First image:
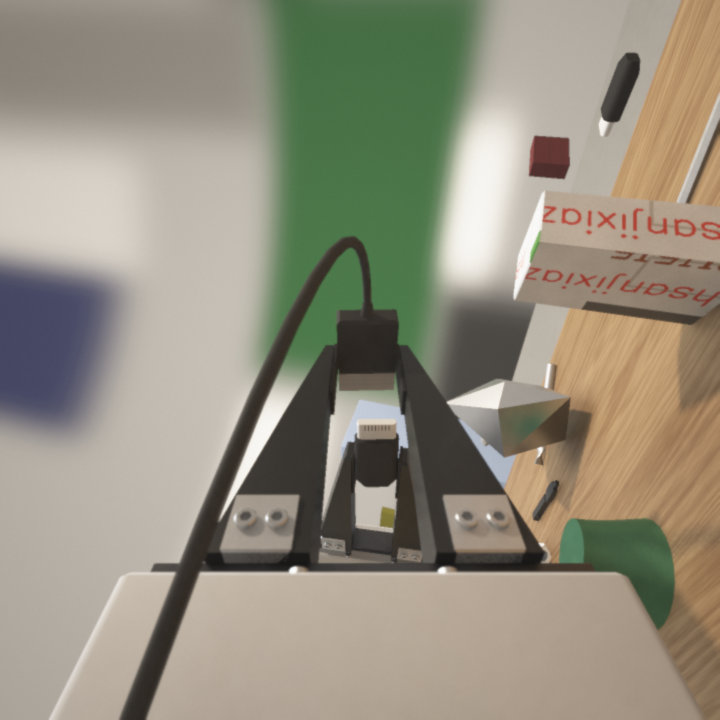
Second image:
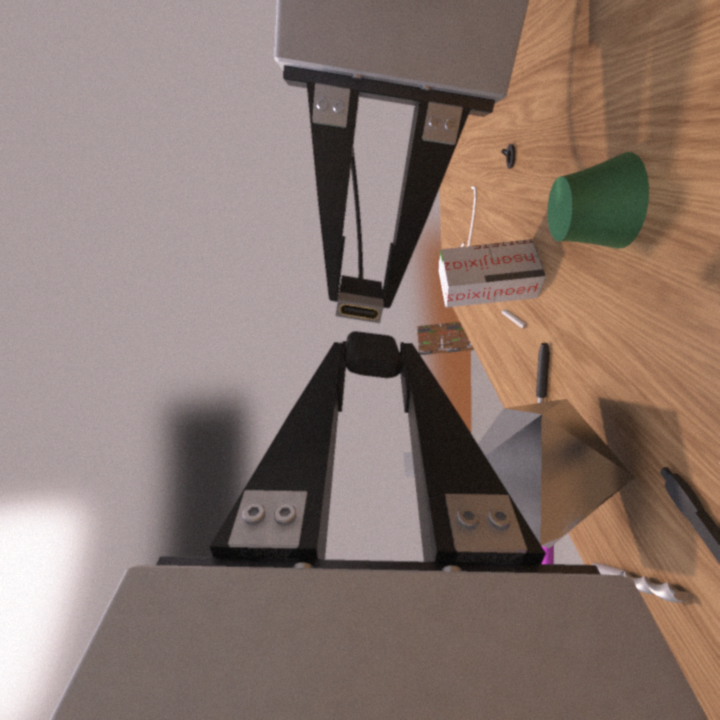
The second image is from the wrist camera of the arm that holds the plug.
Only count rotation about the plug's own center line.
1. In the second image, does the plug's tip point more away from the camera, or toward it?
away
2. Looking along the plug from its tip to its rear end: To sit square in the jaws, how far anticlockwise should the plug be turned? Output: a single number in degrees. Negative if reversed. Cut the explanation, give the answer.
-7
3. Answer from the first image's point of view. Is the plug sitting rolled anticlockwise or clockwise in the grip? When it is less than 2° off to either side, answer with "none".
anticlockwise
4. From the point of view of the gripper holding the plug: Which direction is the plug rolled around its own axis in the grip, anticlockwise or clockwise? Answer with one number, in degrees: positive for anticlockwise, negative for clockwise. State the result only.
-7
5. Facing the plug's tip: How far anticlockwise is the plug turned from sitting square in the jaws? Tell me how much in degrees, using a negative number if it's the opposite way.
7
